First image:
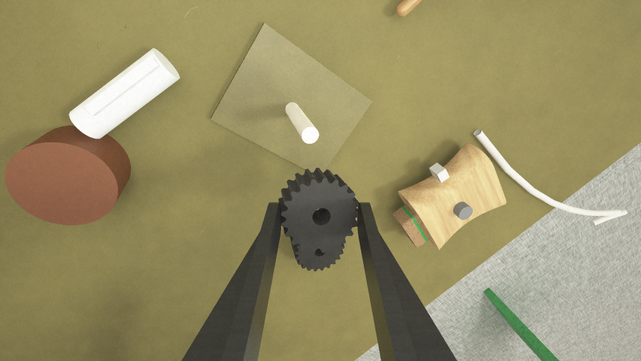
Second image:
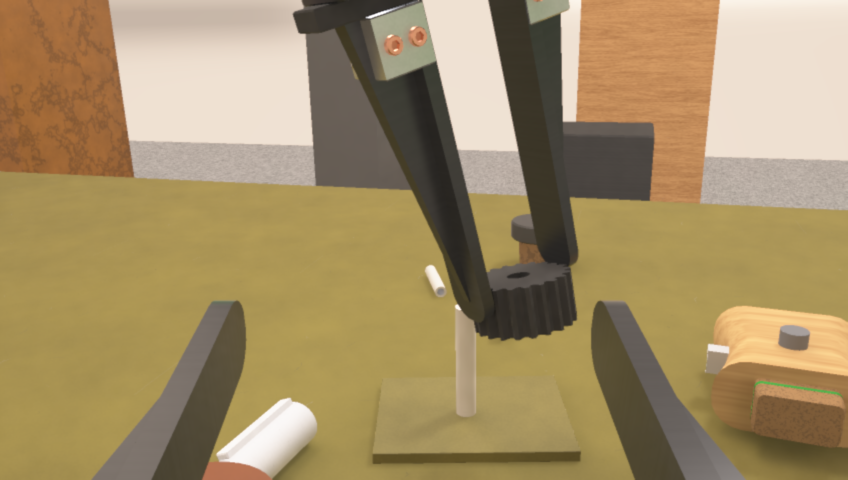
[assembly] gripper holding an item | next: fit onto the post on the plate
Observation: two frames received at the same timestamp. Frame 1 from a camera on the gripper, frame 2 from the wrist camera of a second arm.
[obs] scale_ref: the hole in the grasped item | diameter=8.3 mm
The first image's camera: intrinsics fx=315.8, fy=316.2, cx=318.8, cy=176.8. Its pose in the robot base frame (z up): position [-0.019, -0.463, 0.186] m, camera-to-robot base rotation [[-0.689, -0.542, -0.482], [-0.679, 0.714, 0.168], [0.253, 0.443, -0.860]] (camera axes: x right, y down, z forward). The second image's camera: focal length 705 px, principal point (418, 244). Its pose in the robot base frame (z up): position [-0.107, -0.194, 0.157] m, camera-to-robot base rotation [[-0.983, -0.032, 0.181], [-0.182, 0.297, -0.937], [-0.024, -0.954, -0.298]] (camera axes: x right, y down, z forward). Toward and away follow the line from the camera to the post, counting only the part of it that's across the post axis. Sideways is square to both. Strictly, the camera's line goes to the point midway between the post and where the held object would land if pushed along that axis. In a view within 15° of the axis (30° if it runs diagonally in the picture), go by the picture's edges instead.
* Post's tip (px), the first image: (310, 135)
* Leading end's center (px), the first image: (314, 202)
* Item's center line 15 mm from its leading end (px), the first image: (320, 214)
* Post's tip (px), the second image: (465, 306)
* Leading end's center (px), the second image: (525, 322)
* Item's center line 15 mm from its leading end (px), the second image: (519, 281)
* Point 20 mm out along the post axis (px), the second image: (465, 258)
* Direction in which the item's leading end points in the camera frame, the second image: [0.17, 0.97, 0.18]
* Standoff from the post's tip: 4.8 mm
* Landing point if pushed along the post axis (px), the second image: (525, 335)
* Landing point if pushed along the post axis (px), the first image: (312, 198)
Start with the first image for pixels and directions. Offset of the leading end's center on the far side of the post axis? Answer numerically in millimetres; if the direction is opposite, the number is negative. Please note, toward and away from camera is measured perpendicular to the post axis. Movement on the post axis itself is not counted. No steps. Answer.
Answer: +30.8
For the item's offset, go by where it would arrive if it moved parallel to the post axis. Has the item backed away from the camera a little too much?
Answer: Yes
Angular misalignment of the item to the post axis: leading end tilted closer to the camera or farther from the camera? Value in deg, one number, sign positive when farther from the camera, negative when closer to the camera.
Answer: +11
